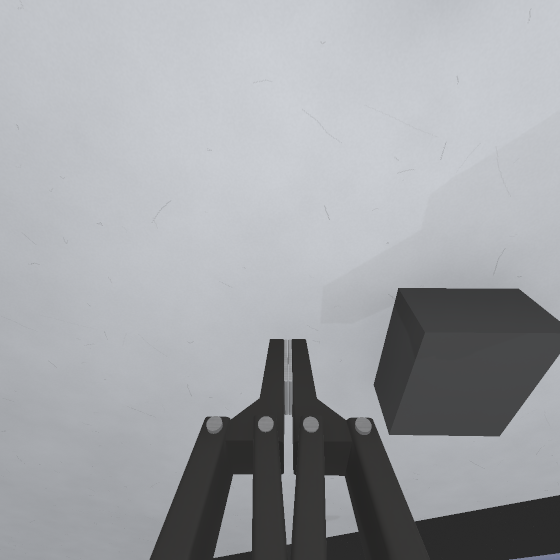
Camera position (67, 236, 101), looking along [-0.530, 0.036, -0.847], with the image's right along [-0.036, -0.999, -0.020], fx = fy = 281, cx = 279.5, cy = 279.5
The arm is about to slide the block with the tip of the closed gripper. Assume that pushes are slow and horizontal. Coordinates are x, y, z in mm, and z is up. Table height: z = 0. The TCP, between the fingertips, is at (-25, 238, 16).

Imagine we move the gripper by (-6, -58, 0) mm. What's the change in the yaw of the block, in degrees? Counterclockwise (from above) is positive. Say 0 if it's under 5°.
0

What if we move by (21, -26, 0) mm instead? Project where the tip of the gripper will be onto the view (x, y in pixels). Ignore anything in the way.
(353, 318)
